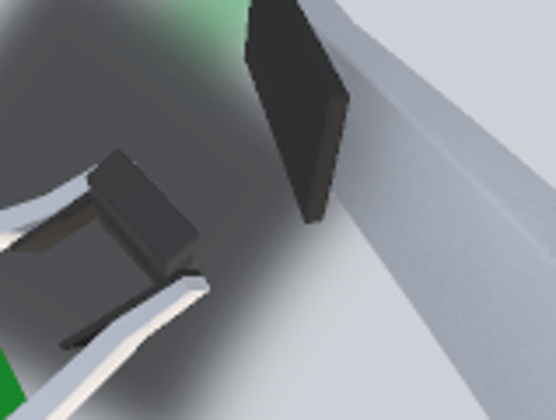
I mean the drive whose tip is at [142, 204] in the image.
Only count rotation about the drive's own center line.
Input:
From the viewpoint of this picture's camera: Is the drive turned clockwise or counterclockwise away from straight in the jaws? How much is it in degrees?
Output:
Counterclockwise, 12.4°
